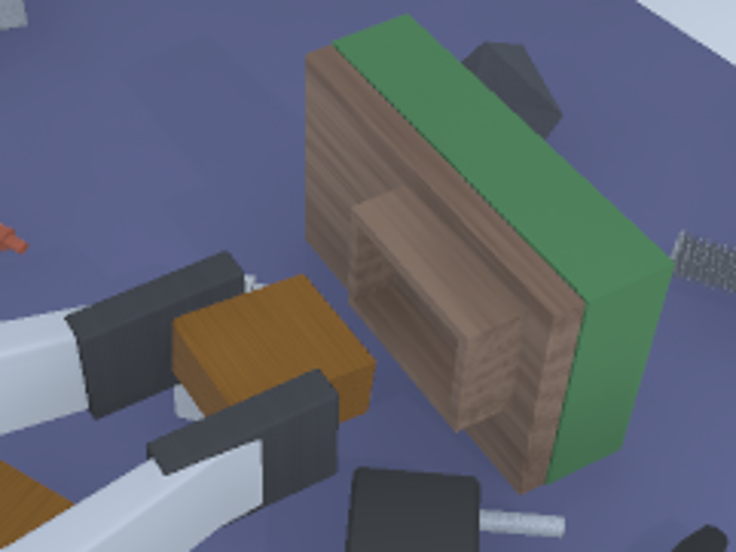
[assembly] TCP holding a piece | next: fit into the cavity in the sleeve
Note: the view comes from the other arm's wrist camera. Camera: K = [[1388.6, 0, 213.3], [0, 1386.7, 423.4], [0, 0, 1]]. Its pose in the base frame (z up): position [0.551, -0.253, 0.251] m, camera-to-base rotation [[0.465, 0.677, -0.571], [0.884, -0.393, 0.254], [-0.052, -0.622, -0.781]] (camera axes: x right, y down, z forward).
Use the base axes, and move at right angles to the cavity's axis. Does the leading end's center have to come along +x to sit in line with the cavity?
Yes

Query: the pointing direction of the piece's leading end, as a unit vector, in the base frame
[-0.01, 1.00, -0.09]

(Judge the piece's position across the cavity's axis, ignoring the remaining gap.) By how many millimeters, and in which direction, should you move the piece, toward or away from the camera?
8.1 mm toward the camera

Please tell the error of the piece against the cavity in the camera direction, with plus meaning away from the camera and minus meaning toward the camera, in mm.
+8.1 mm

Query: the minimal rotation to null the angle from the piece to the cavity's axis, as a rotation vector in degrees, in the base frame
[5, 0, 0]

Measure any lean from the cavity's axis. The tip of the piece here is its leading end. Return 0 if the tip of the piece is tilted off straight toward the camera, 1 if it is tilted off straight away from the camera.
1

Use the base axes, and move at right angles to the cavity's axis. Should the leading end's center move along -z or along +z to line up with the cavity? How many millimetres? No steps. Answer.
5.7 mm +z

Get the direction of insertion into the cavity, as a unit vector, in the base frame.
[0.00, 1.00, 0.00]
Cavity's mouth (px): [403, 319]
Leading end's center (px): [338, 340]
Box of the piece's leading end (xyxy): [302, 277, 376, 405]
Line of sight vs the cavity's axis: 66°
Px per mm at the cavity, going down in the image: 4.8
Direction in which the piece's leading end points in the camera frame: [0.88, -0.34, 0.33]
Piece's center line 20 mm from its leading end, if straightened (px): [254, 377]
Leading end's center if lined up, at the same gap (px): [353, 341]
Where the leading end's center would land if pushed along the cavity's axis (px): [386, 319]
